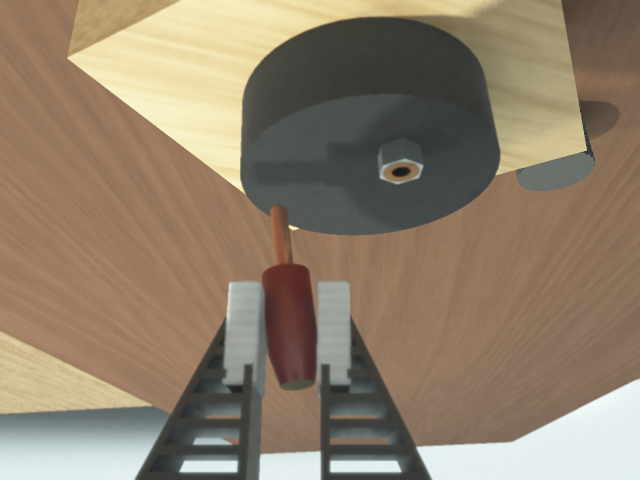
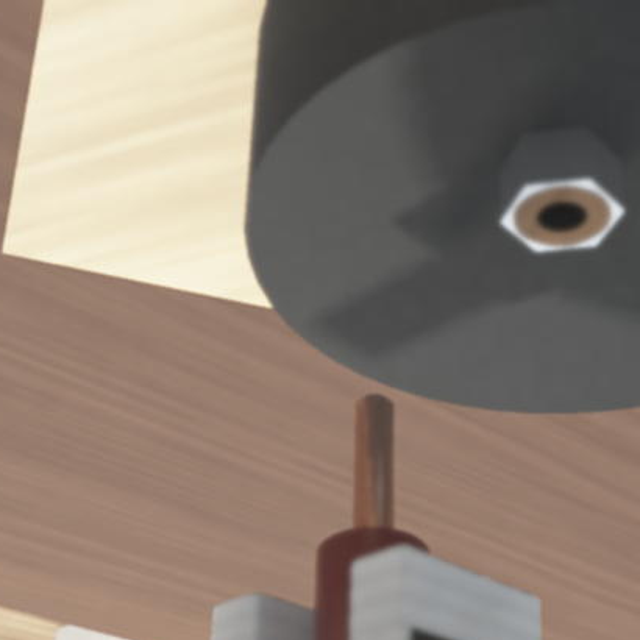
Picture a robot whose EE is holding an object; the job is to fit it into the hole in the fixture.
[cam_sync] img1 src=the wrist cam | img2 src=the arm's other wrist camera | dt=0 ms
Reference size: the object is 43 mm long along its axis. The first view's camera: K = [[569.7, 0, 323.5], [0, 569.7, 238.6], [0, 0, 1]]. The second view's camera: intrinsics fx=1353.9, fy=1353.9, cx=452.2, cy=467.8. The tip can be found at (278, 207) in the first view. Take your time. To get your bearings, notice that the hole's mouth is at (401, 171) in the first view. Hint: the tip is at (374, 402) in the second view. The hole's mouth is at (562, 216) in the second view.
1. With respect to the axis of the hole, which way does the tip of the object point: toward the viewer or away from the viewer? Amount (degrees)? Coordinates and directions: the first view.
4.2 degrees away

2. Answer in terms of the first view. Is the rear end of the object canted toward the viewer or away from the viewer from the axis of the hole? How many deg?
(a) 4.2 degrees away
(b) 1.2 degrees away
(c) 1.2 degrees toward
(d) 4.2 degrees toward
d

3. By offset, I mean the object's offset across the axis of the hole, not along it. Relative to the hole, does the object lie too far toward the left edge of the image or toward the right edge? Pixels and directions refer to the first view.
It lies too far toward the left edge.

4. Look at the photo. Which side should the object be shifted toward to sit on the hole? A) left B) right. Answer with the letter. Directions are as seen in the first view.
B

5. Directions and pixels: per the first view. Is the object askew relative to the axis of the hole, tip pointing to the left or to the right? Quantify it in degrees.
5.4 degrees left

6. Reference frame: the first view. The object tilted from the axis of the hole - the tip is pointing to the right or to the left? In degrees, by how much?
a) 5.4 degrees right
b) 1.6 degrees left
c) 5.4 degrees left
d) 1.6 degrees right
c

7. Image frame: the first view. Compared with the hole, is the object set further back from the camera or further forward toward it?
Further back

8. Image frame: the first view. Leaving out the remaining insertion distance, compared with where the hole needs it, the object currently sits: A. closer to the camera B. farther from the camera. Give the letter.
B
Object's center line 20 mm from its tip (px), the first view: (286, 283)
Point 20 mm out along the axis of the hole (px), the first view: (410, 250)
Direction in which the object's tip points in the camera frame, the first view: [-0.13, -0.86, 0.50]
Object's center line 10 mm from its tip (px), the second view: (373, 484)
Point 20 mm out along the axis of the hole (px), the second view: (572, 417)
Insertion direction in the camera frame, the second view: [-0.01, -0.89, 0.45]
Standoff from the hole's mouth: 4.8 mm
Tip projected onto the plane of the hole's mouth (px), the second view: (375, 361)
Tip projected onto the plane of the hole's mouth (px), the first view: (278, 190)

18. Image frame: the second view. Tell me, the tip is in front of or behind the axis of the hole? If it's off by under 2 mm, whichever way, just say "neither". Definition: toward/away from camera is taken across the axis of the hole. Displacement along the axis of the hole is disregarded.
Behind

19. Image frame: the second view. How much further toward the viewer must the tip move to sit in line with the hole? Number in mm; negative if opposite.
23.8

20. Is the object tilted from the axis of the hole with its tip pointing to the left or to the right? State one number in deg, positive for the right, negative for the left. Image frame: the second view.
-1.1

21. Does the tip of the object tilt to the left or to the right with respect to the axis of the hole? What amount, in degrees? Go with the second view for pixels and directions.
1.1 degrees left
